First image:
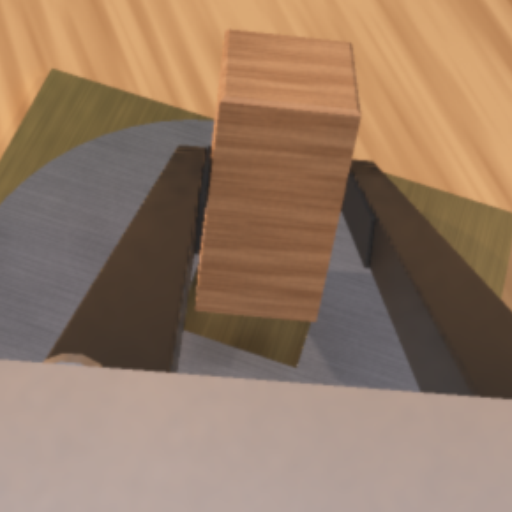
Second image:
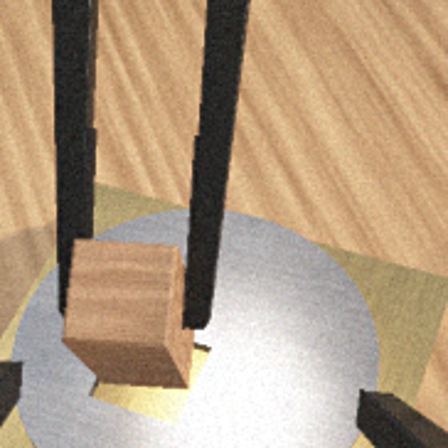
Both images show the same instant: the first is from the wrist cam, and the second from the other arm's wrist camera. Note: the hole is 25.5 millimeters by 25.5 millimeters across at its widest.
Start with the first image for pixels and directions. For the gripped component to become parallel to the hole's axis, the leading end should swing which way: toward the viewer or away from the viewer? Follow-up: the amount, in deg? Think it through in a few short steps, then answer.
Leading end at [256, 277]
30 mm back along its center line: [276, 153]
If it were straight, that would be at [272, 197]
The difference has a component of 49.2 px away from the viewer
At about 4.88 px/mm, that's 49.2 / 4.88 = 10.1 mm
Its back end leans asin(10.1 / 30) = 20° that way, so its leading end points toward the viewer
Answer: Away, 20°
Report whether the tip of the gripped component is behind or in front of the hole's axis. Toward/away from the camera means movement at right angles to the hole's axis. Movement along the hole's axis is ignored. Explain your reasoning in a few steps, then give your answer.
The first image: leading end at [256, 277], hole at [254, 291]
The second image: leading end at [150, 345], hole at [150, 371]
Let g be the gap along the axis, d the offset away from the first image's camera, and s the offset to the right in the first image
s ≈ -0.2 mm
In the first image it looks 2.8 mm out along the axis: 0.44 g + 0.9 d = 2.8
In the second image it looks 6.7 mm out along the axis: 0.53 g - 0.79 d + 0.33 s = 6.7
Solving: g = 10.1 mm, d = -1.8 mm
Answer: In front
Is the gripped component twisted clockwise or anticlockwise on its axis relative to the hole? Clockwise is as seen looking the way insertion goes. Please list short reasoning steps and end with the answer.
Across its leading end, its midline runs from [202, 271] to [309, 282]
Matched to the hole, that would run from [204, 262] to [308, 291]
So it's rolled about 15° anticlockwise
Answer: Anticlockwise
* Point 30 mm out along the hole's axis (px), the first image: [269, 218]
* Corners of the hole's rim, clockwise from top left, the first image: [215, 221], [331, 258], [296, 368], [173, 326]
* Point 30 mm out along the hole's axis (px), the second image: [141, 305]
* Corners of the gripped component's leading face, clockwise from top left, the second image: [115, 303], [194, 308], [186, 387], [106, 381]
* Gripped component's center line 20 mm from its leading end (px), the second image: [139, 325]
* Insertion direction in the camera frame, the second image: [0.07, 0.52, 0.85]
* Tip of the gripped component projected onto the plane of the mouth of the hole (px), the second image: [153, 365]
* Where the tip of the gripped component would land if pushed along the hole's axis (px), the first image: [251, 299]
